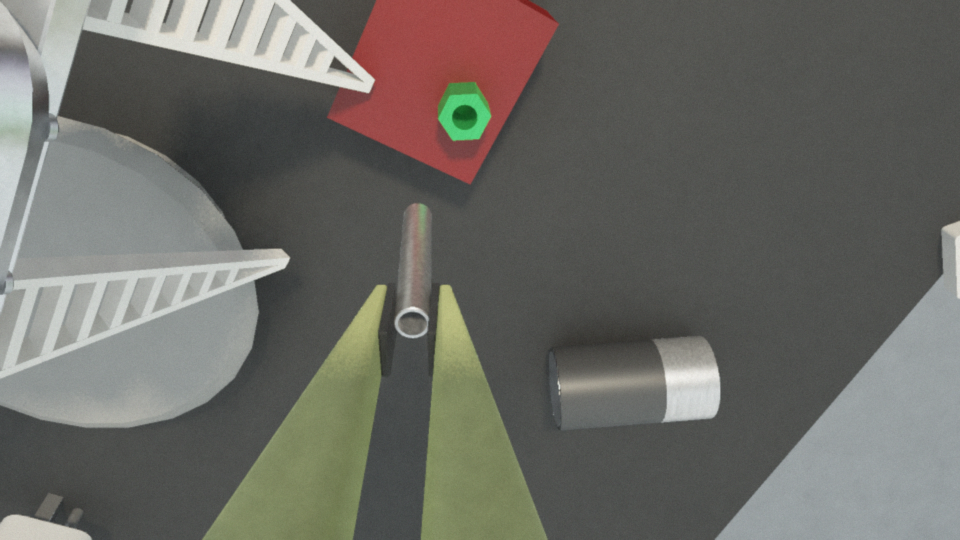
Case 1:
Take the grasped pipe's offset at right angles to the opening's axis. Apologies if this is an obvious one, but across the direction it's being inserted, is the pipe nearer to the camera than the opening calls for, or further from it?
further
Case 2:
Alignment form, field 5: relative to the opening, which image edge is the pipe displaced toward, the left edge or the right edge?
Left edge
